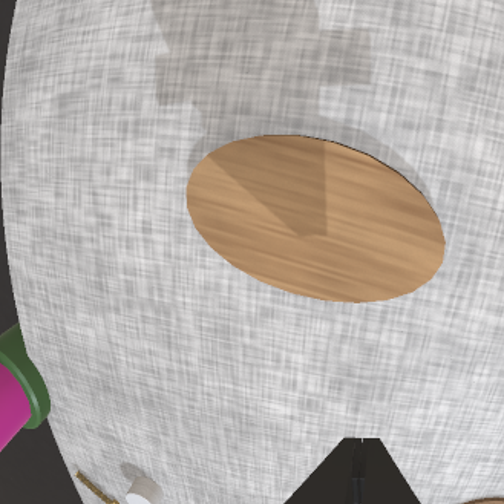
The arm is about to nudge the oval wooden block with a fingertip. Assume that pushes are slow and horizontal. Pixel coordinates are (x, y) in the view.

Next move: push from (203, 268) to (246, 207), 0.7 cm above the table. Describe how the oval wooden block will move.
It slides, and turns clockwise by about 20° (seen from above).
